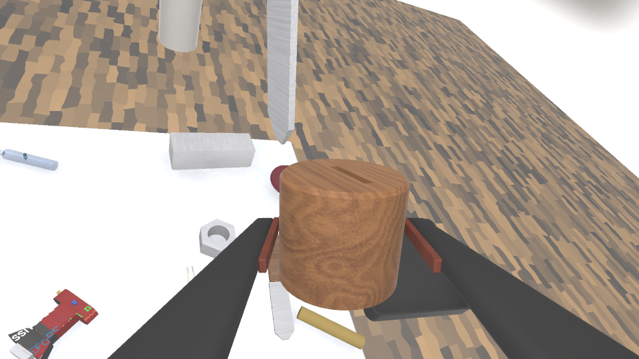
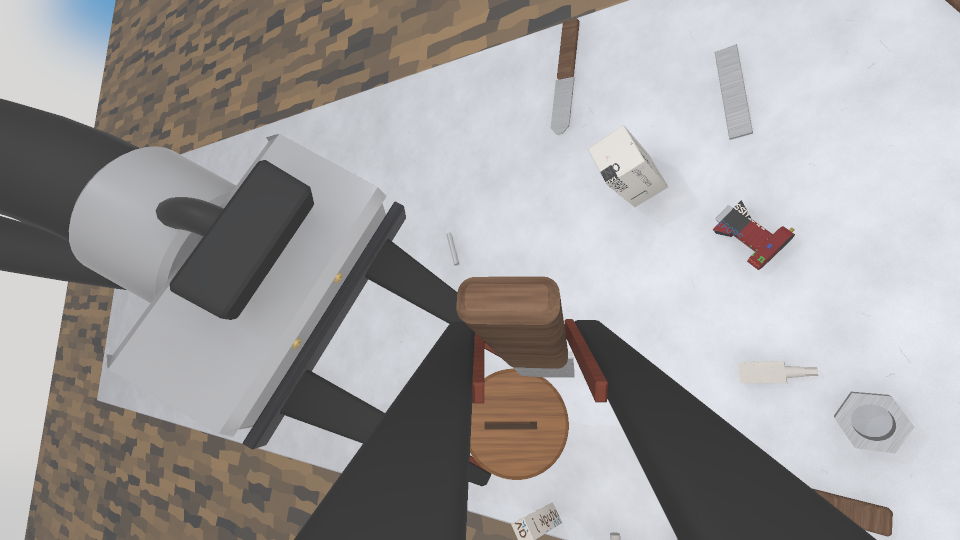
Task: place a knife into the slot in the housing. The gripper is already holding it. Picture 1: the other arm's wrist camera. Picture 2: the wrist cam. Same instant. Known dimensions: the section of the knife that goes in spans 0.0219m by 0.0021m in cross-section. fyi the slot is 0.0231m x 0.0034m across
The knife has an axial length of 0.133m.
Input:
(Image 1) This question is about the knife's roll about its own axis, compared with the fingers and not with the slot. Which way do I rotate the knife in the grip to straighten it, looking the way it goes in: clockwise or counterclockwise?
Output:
counterclockwise

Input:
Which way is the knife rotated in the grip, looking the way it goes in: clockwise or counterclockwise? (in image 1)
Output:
clockwise

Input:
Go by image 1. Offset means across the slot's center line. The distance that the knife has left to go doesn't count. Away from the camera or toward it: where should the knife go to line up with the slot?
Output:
Toward it

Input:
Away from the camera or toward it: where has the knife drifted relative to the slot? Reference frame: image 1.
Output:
Away from it

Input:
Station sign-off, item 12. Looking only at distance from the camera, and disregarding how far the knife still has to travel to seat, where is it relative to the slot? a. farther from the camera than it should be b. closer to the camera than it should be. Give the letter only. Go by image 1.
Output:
a

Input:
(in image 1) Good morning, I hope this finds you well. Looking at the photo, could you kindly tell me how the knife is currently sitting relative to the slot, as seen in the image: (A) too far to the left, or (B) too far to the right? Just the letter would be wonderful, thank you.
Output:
A

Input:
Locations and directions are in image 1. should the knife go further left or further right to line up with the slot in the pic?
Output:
further right

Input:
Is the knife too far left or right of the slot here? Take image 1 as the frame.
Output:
left

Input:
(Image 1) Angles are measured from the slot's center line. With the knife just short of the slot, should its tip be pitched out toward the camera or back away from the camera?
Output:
Out toward the camera

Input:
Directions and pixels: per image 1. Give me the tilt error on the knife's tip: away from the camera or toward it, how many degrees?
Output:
Away from the camera, 11°

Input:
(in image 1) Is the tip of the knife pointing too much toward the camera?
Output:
No

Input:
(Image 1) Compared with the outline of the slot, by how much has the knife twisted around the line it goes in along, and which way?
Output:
Clockwise, 3°.
